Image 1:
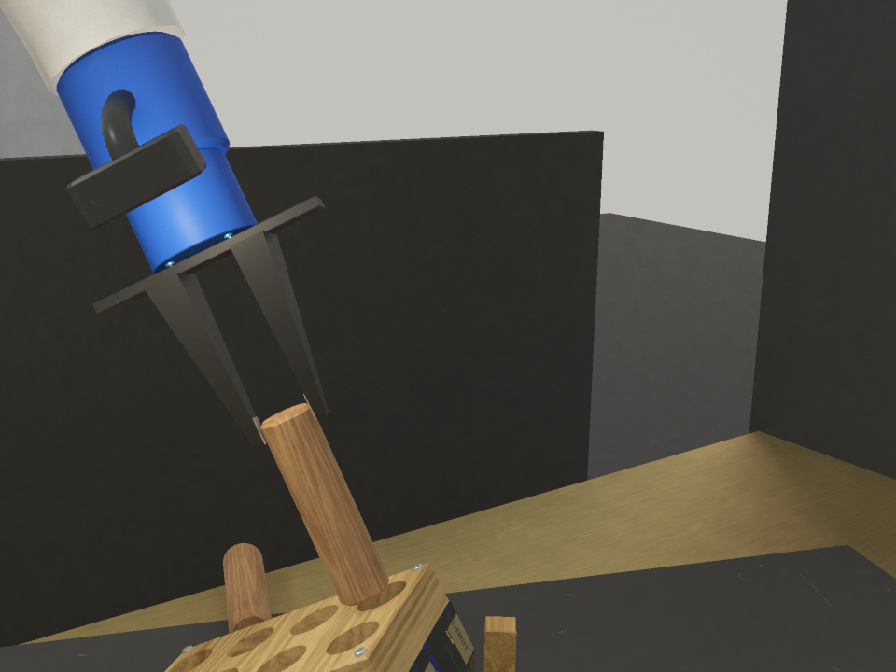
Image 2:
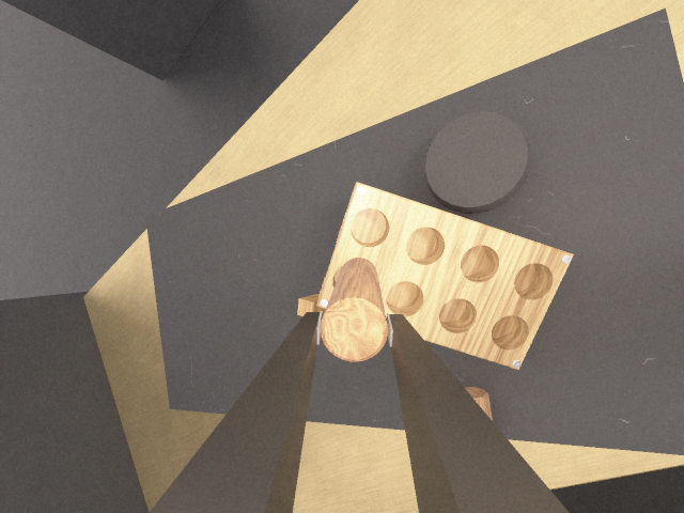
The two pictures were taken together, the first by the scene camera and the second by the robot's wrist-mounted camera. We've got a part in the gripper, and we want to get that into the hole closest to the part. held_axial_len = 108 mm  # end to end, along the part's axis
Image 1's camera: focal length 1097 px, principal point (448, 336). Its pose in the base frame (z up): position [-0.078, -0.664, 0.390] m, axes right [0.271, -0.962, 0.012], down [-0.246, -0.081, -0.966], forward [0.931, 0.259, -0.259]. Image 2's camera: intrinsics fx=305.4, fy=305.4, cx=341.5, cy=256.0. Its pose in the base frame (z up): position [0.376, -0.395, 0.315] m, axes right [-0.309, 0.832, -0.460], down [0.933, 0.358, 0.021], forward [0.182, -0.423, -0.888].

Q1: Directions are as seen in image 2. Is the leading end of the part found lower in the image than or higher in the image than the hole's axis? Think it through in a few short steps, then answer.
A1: Tip at (358, 275), hole at (351, 282)
Gap along the axis ≈ 7.2 mm
Pushed straight in, it lands at (358, 273)
Its miss has a component of 8.7 px toward the top of the picture
Scale that way ≈ 1.22 px/mm
Offset = 8.7 / 1.22 = 7.1 mm
Answer: Higher

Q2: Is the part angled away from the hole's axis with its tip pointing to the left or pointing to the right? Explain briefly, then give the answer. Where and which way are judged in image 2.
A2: Tip at (358, 275)
50 mm back along its center line: (357, 293)
If it were straight, that would be at (361, 295)
The difference has a component of 4.3 px to the left
At about 1.64 px/mm, that's 4.3 / 1.64 = 2.6 mm
Its rear end leans asin(2.6 / 50) = 3° that way, so its tip points to the right
Answer: Right
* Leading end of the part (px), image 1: (366, 593)
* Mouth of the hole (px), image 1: (381, 596)
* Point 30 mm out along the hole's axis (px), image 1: (357, 548)
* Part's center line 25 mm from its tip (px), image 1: (347, 552)
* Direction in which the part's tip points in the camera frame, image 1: [0.39, 0.91, 0.14]
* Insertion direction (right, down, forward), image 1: [0.44, 0.89, 0.11]
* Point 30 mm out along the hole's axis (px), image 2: (351, 293)
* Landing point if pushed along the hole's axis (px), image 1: (372, 604)
